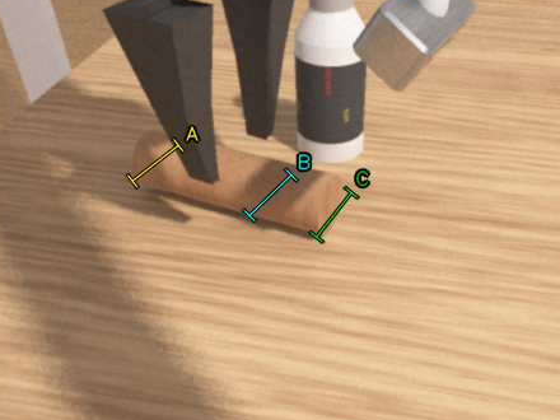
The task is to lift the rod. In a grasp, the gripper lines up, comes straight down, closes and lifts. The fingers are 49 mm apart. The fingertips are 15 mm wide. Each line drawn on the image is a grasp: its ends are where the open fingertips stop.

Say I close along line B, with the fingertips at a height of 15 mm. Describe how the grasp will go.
It's held firmly, and lifts cleanly.
